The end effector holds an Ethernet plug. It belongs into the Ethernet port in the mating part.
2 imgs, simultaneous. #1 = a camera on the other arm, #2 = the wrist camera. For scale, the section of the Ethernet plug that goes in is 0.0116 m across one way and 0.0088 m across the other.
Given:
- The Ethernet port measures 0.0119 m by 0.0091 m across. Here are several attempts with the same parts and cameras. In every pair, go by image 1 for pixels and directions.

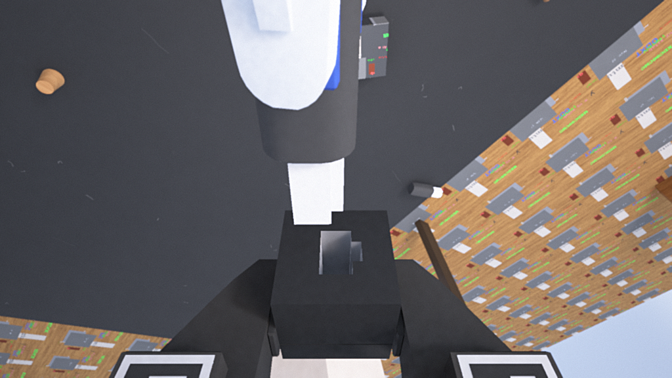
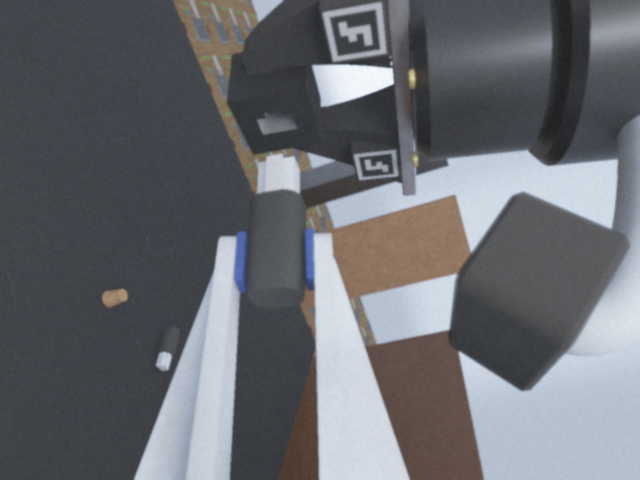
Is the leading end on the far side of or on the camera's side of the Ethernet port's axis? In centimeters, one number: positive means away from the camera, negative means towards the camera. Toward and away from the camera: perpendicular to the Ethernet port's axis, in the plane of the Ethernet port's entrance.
0.04

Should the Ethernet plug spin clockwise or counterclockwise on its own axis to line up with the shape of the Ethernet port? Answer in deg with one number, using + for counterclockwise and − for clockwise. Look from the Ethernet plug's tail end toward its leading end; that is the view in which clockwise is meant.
-1

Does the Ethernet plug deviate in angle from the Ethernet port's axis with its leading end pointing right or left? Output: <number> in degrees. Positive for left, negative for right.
0

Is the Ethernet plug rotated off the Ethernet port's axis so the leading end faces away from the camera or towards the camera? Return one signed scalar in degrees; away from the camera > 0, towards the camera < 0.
0

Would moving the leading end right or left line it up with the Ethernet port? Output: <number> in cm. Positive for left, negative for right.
-0.42
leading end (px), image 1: (313, 203)

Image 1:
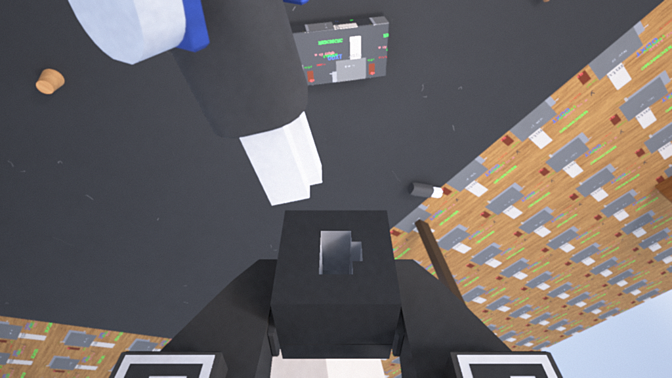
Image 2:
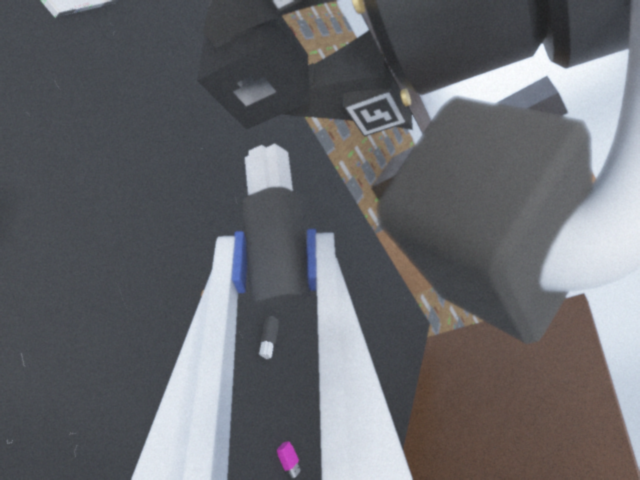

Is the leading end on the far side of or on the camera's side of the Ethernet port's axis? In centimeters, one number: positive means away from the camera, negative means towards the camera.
0.07

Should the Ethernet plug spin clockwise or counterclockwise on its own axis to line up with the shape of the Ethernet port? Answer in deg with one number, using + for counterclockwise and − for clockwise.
-3

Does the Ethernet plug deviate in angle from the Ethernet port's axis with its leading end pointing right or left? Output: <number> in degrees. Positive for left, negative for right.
-13

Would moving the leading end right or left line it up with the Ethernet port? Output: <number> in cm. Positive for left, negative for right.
-0.79
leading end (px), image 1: (292, 180)

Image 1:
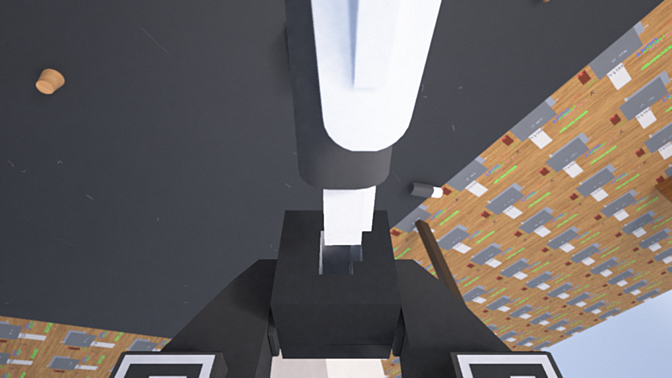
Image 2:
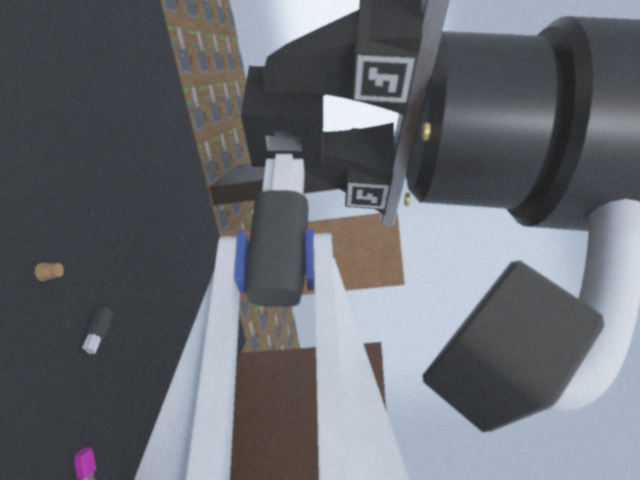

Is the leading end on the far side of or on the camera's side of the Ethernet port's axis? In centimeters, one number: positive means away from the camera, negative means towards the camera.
-0.14

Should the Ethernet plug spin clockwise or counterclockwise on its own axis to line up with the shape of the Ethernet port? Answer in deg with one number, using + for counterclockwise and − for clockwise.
-1

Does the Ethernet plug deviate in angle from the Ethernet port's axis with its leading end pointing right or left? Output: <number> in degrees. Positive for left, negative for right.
0

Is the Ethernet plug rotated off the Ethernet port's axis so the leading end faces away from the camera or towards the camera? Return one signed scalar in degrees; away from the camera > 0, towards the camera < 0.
0

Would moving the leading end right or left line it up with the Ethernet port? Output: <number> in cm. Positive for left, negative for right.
0.11
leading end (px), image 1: (341, 222)

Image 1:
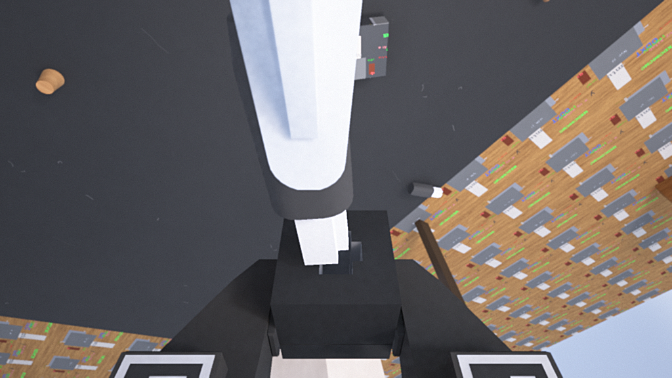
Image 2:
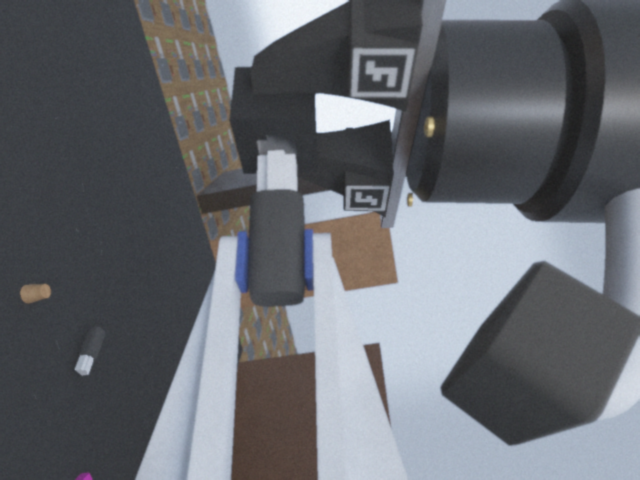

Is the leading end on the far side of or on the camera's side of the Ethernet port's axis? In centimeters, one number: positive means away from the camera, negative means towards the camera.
0.01

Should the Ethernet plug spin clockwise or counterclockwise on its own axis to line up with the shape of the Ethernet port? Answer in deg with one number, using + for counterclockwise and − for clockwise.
0

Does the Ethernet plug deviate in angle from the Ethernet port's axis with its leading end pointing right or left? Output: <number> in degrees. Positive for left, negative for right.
-5

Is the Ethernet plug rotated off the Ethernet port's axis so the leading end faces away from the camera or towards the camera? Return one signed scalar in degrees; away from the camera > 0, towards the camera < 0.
0

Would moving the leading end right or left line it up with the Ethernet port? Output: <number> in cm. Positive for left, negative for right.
-0.29
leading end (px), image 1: (322, 242)

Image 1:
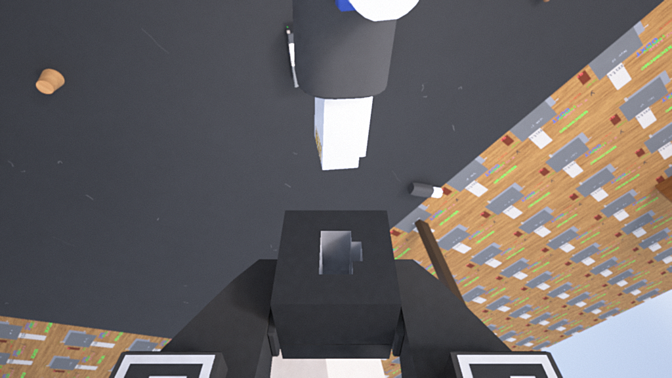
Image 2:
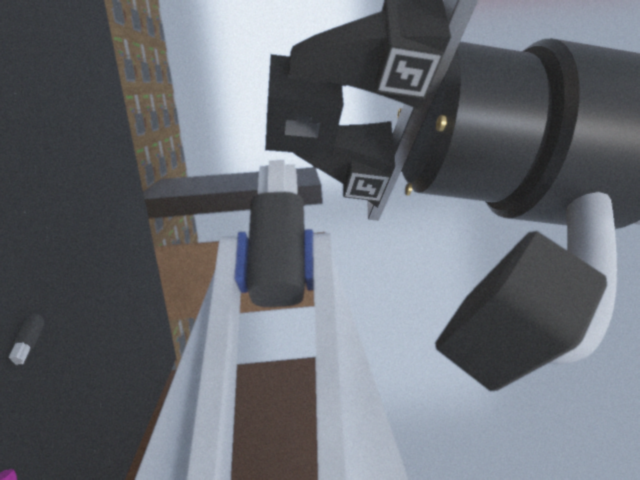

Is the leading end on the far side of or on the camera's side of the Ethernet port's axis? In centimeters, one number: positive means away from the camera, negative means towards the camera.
0.82

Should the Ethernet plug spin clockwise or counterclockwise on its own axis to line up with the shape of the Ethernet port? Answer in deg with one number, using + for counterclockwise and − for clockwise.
-10

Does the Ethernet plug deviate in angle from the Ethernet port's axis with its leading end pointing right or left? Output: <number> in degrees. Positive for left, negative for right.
3

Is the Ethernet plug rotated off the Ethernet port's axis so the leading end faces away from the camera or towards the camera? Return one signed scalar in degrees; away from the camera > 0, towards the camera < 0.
0

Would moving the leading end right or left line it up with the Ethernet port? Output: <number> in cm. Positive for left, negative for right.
-0.02
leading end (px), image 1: (334, 151)
